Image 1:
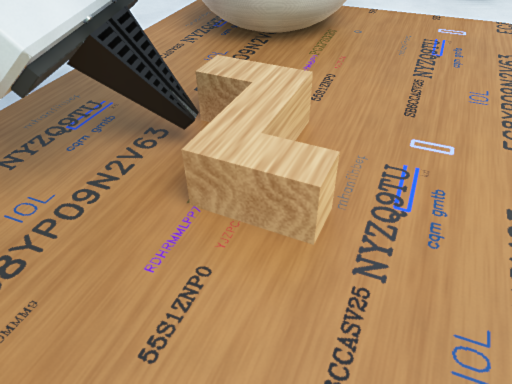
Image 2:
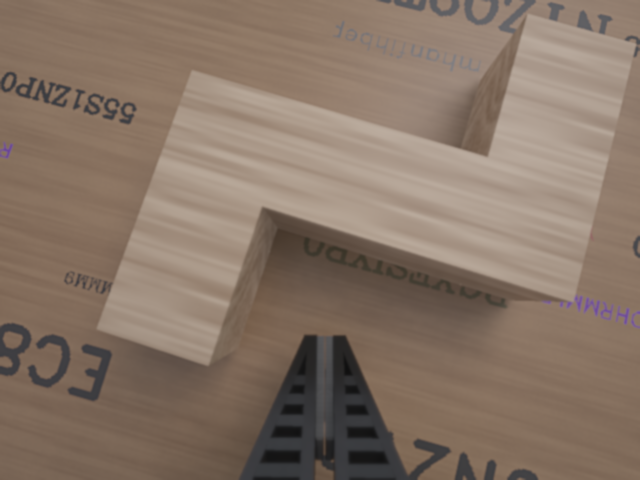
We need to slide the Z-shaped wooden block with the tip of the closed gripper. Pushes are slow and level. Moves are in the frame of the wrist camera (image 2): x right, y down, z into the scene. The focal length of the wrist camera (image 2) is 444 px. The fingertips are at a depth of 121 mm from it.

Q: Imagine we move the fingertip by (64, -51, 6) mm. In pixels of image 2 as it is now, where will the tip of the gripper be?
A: (547, 163)

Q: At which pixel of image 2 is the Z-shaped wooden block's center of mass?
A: (368, 197)

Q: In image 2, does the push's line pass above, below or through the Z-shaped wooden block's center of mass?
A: Below it

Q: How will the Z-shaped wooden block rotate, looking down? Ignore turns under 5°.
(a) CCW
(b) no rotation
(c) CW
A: a
